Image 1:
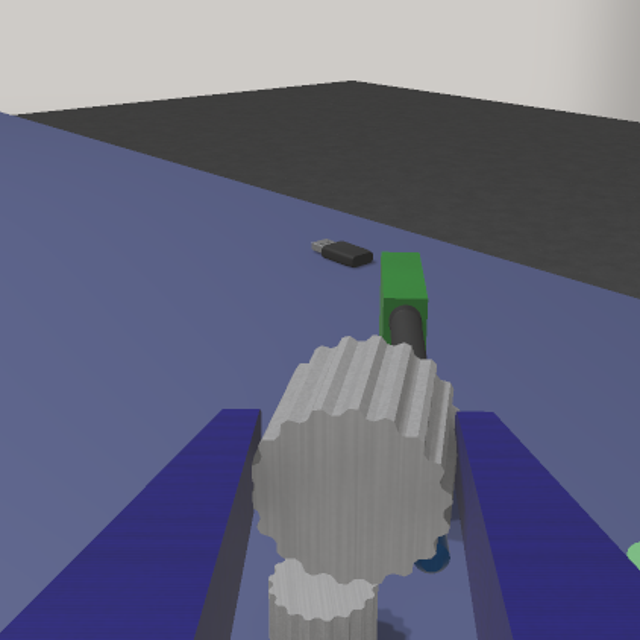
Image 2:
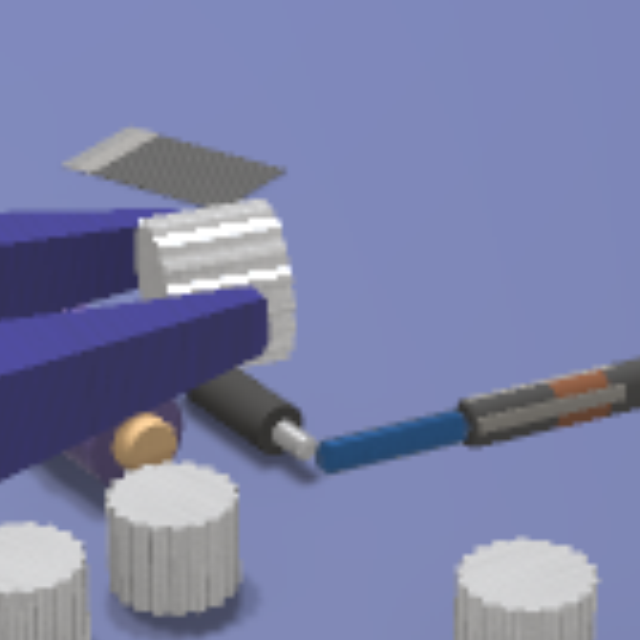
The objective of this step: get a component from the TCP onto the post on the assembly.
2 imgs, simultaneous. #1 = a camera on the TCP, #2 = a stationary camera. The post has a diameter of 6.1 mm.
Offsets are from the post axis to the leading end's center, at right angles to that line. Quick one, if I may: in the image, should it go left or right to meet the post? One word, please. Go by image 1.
right
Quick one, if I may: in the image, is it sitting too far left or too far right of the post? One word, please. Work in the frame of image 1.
left
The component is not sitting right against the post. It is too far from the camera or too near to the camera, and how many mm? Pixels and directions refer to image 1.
Too near to the camera, by 30.1 mm.
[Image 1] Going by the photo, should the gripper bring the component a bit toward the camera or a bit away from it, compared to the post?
A bit away from the camera, 30.1 mm.
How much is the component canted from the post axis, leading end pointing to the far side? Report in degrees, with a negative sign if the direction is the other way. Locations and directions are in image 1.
-1
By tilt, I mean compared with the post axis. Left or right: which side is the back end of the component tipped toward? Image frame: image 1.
Left
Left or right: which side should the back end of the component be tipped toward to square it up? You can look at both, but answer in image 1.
Right
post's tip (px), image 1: (432, 563)
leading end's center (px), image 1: (371, 415)
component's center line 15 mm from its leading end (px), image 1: (354, 475)
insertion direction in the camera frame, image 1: [-0.02, -0.30, 0.96]
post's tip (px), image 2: (318, 459)
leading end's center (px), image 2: (273, 279)
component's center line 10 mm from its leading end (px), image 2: (215, 289)
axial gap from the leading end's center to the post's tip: 3.4 mm
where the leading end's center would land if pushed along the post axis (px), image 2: (292, 275)
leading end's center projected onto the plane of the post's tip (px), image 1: (371, 404)
